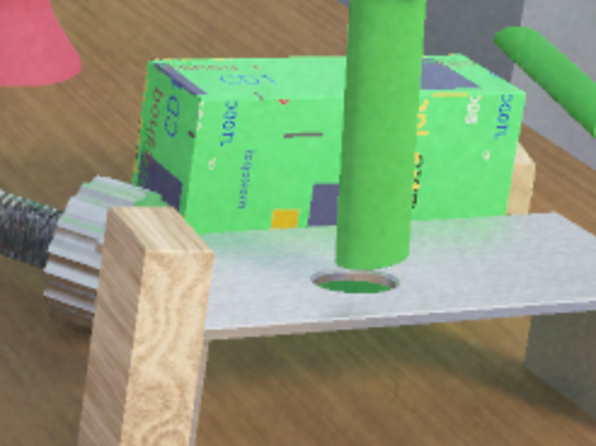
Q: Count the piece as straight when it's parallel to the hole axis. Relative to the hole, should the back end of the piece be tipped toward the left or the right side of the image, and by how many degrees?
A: Toward the right side, 5 degrees

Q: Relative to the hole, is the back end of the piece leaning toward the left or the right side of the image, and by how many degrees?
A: Toward the left side, 5 degrees

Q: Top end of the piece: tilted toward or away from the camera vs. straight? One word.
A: toward

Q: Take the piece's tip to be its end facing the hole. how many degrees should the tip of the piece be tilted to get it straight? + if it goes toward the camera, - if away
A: +6°

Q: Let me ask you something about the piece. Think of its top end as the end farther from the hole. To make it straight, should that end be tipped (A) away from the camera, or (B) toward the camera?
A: A

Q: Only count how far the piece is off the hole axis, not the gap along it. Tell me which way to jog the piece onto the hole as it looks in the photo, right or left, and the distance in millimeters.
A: Left, 3 millimeters

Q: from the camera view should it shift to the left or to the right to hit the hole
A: to the left

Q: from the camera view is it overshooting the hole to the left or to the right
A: to the right

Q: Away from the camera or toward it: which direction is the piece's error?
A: Toward the camera.

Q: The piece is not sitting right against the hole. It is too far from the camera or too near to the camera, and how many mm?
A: Too near to the camera, by 4 mm.
